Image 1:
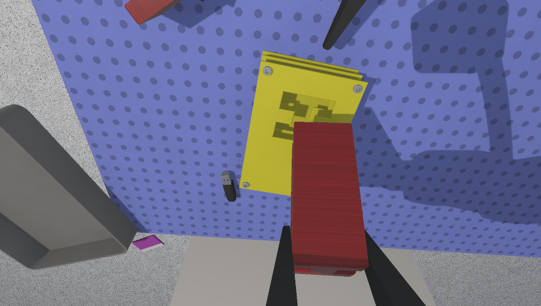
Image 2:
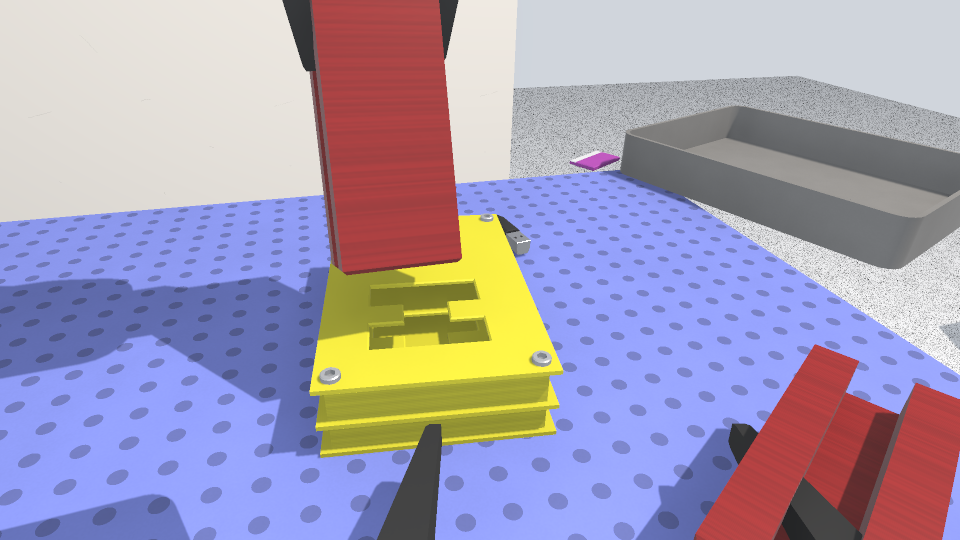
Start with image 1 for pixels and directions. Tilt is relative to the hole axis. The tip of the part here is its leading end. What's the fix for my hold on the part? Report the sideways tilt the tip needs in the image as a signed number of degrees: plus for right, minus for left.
-7.7°
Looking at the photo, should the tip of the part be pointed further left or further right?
It should be pointed further left.
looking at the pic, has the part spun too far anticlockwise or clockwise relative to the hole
anticlockwise
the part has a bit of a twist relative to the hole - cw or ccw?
ccw
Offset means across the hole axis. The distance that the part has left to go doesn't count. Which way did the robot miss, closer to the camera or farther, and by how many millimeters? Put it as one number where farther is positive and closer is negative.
+5.4 mm
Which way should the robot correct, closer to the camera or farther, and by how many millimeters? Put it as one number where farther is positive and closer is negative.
-5.4 mm
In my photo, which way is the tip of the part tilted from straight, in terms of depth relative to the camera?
Toward the camera
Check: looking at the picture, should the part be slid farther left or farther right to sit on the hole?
Farther left
